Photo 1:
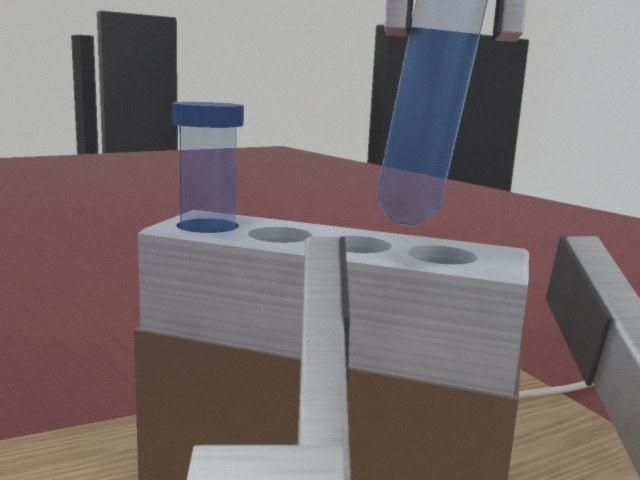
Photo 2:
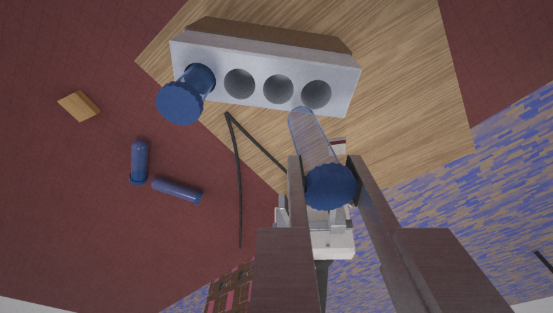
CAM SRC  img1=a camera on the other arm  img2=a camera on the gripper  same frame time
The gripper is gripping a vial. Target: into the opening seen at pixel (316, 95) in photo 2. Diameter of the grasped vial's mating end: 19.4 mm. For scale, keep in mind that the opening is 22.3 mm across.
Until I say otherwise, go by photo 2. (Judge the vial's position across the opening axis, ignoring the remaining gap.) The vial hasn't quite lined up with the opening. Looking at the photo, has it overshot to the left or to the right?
It has overshot to the left.
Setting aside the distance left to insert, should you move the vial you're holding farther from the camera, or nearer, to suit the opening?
Nearer
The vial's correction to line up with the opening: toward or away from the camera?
Toward
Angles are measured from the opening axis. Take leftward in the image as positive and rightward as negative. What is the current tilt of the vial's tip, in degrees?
7°
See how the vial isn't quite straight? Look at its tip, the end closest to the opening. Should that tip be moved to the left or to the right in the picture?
Right
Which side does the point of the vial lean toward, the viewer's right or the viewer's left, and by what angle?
The viewer's left, 7°
